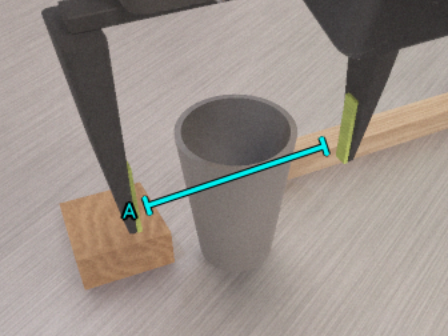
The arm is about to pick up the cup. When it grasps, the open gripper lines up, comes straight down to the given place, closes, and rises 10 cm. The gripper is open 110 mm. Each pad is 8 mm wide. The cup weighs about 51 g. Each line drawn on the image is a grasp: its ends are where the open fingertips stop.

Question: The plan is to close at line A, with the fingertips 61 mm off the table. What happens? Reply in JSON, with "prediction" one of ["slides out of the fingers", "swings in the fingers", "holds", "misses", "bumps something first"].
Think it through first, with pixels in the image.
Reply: Open fingertips: (147, 205) and (324, 146)
Way in: clear.
The fingers overlap it by 29 mm from their tips.
Width at the pads: 63 mm
Once gripped, the pads press on it head-on.
Weight: about 51 g
Center of mass: (235, 194), 3 mm horizontally from the middle of where it's gripped
The pads can hold that.
Answer: {"prediction": "holds"}
